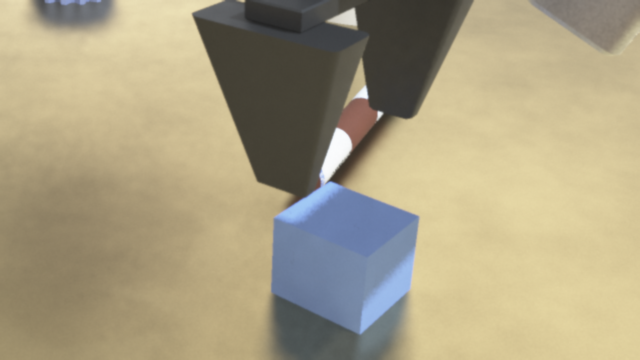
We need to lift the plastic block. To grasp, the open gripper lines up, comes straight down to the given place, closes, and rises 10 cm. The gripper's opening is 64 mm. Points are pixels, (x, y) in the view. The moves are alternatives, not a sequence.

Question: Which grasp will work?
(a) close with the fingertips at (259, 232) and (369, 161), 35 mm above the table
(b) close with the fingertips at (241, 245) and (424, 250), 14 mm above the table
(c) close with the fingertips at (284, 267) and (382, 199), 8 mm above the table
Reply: (b)
